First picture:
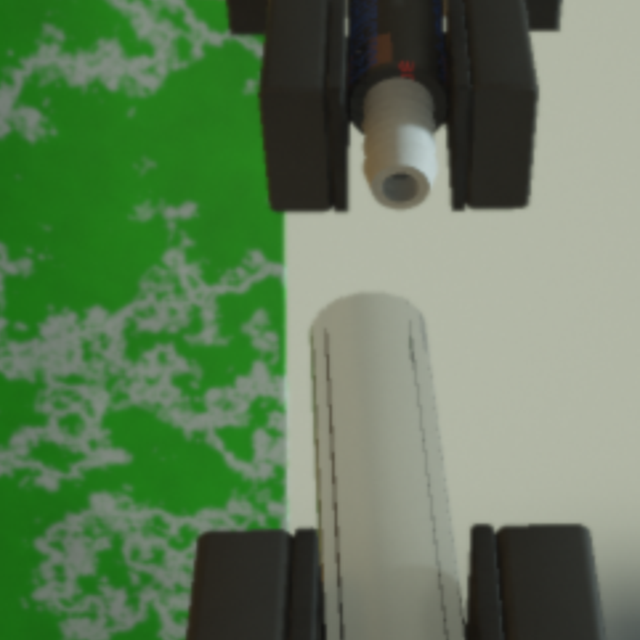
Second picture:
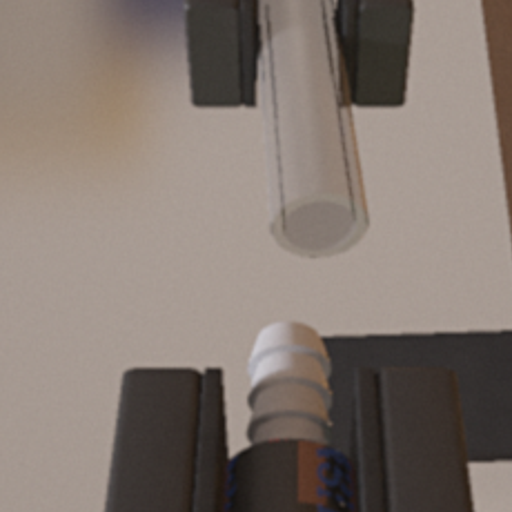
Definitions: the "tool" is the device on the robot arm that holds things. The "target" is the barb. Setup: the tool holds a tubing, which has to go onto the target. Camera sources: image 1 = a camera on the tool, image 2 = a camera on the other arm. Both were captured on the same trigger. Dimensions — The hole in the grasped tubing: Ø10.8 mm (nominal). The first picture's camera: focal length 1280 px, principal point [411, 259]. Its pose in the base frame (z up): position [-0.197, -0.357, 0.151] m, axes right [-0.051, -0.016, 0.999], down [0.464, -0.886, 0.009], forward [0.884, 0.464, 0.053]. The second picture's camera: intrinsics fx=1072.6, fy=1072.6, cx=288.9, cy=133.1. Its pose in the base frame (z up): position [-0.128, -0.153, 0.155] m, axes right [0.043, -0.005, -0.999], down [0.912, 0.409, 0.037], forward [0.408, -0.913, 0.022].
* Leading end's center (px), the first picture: [368, 331]
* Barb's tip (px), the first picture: [400, 187]
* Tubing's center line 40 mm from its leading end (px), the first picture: [392, 614]
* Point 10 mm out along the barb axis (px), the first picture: [401, 237]
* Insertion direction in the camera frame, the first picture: [-0.02, -0.69, 0.73]
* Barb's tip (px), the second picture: [289, 340]
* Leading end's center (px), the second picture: [319, 226]
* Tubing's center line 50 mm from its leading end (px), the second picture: [296, 21]
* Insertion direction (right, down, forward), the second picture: [0.00, 0.68, -0.73]
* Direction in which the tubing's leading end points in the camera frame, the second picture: [0.06, 0.68, -0.73]
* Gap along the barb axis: 23.1 mm
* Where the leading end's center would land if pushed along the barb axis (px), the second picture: [323, 358]
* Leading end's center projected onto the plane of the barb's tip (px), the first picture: [368, 209]

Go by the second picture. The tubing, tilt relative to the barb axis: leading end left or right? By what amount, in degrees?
Right, 4°

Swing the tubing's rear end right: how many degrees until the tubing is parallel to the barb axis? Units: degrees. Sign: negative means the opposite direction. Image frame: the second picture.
4

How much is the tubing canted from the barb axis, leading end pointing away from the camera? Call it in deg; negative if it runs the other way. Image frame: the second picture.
0

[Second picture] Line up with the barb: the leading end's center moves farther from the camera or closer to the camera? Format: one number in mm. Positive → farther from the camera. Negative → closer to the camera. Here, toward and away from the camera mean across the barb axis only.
-4.0

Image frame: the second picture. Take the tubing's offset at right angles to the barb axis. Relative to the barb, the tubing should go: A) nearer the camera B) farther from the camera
A

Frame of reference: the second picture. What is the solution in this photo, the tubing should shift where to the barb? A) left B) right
A

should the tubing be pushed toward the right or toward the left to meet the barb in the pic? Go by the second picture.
toward the left
